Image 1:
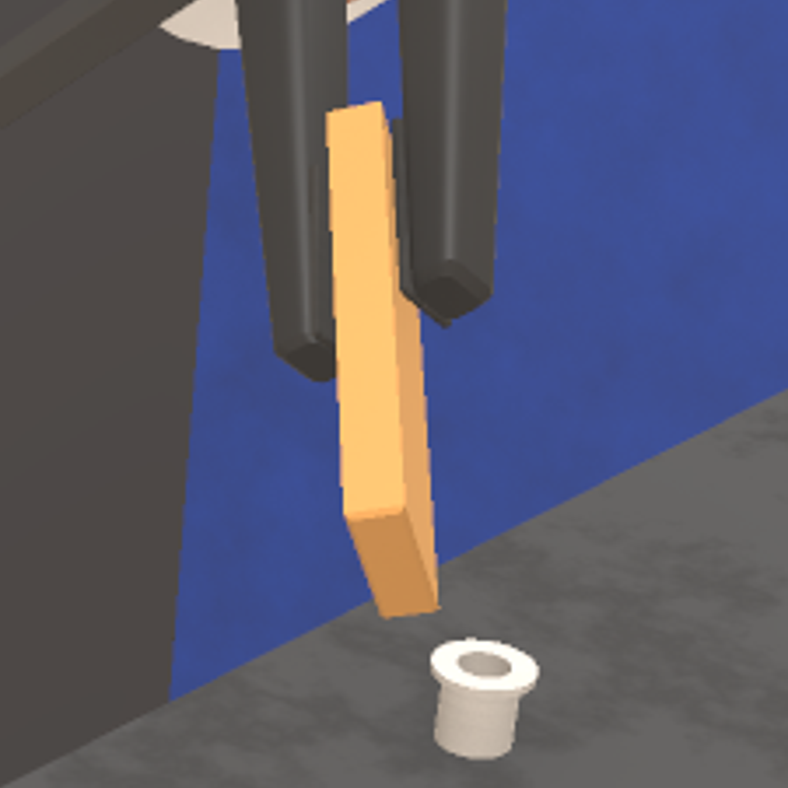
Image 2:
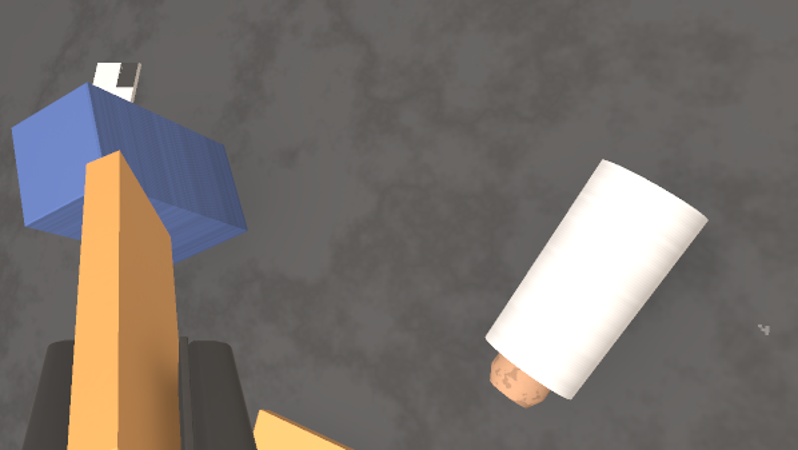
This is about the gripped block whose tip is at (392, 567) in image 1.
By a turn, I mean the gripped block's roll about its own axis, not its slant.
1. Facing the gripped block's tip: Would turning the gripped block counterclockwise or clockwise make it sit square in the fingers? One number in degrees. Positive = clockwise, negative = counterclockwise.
-26

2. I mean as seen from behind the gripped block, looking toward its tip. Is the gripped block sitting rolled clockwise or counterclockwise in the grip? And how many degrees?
Counterclockwise, 26 deg

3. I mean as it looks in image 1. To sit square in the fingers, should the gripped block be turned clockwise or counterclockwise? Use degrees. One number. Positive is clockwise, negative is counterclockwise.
-26
